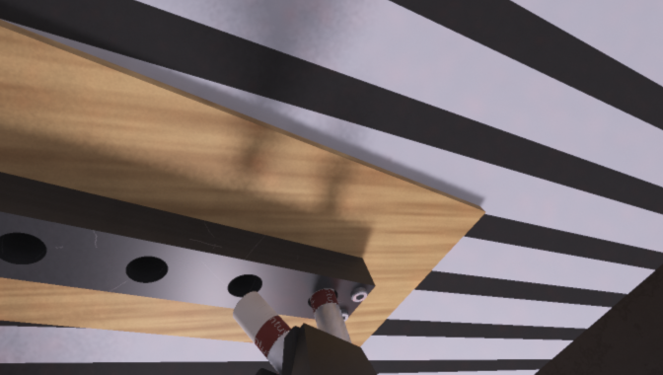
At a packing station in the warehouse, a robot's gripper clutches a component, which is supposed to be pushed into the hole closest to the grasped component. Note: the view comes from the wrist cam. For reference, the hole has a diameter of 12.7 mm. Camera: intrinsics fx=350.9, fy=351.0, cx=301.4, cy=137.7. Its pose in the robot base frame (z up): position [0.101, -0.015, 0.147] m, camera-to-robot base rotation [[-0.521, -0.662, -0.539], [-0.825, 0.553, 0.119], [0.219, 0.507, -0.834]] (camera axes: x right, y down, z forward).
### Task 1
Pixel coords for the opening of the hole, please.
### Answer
(245, 286)
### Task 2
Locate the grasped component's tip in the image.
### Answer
(245, 304)
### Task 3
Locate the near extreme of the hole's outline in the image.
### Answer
(244, 274)
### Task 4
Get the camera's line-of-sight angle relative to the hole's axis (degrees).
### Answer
53 degrees
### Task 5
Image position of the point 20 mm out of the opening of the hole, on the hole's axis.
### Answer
(250, 340)
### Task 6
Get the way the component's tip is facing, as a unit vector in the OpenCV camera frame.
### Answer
[-0.69, -0.39, 0.61]
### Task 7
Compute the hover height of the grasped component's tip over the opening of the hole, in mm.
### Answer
11.4 mm
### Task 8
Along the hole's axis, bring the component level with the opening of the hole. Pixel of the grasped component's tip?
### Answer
(242, 275)
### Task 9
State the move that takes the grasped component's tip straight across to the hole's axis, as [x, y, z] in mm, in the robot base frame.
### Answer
[-5.2, 2.8, 0.0]
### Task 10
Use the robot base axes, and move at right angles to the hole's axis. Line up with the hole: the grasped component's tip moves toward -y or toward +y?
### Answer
+y
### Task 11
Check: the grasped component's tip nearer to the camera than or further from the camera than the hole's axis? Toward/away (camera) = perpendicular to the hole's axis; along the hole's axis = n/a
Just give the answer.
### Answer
Nearer
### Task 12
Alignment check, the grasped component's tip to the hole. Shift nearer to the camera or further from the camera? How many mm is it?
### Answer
Further, 5.9 mm
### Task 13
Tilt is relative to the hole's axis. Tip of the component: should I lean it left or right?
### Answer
Right.
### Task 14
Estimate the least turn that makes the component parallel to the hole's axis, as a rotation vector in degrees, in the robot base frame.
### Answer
[-26, 18, 0]
